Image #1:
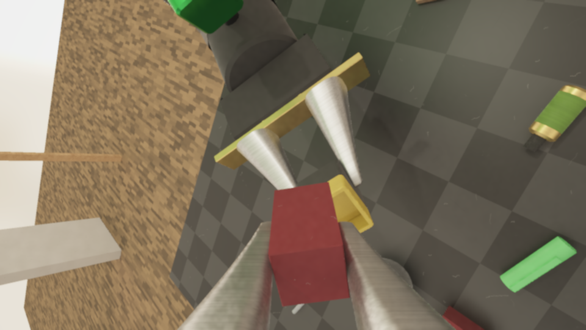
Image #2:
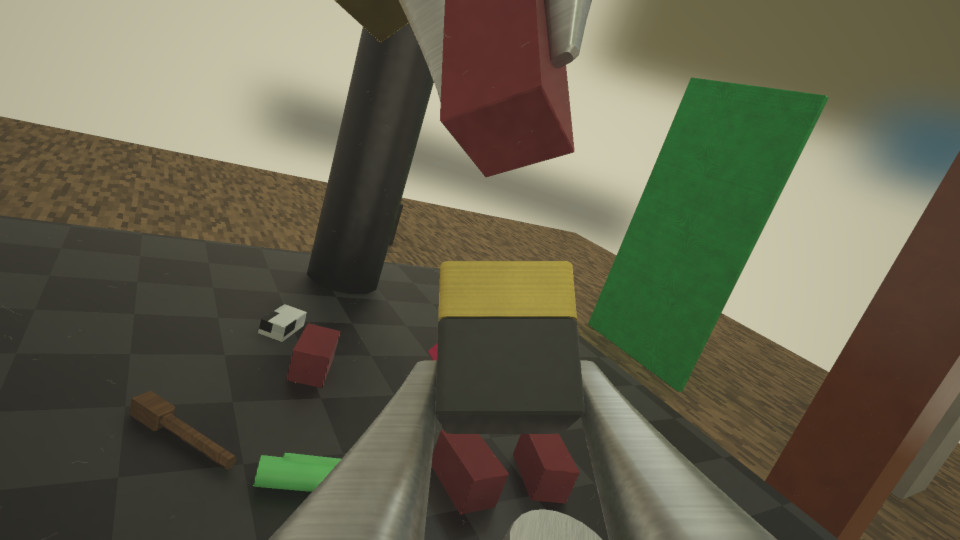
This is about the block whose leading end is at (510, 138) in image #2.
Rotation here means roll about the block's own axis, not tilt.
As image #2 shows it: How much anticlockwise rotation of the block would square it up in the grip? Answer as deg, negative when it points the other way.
10.3
